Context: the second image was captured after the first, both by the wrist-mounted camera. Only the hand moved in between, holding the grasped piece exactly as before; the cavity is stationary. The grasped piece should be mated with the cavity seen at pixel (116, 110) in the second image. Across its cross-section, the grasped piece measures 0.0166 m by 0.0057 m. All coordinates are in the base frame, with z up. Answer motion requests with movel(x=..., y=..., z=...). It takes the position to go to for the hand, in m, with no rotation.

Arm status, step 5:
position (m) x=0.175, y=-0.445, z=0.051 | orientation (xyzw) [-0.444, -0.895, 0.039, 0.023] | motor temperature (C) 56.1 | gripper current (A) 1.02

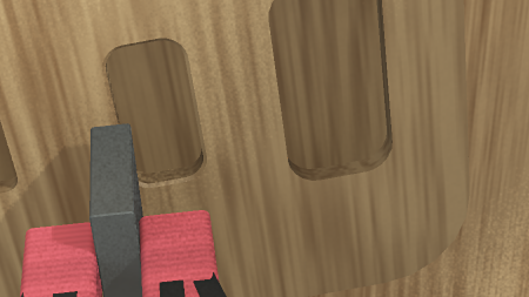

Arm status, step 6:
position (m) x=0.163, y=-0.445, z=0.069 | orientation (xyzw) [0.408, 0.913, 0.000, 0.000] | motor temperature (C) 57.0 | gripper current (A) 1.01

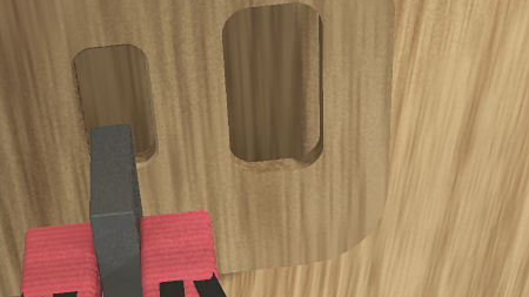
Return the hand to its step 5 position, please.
movel(x=0.175, y=-0.445, z=0.051)
